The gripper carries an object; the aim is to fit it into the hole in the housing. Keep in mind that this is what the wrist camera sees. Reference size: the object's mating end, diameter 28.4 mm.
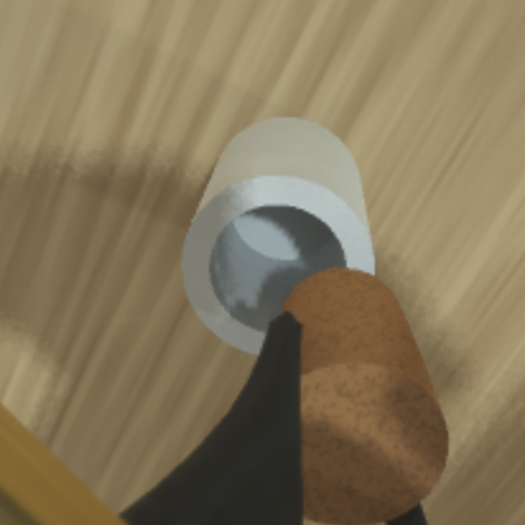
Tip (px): [341, 326]
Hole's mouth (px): [278, 272]
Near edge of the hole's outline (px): [278, 204]
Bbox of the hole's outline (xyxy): [209, 204, 346, 333]
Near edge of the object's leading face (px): [343, 267]
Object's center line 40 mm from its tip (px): [349, 430]
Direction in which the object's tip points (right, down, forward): [-0.01, -0.49, 0.87]
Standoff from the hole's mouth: 10 mm
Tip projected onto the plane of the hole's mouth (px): [340, 306]

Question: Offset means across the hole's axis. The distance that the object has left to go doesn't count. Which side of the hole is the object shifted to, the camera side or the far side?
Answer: The far side, 8 mm.

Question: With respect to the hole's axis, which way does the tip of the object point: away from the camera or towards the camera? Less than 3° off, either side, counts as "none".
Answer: none

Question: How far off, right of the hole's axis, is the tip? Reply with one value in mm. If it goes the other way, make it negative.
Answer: 13

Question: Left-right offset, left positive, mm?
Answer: -13 mm
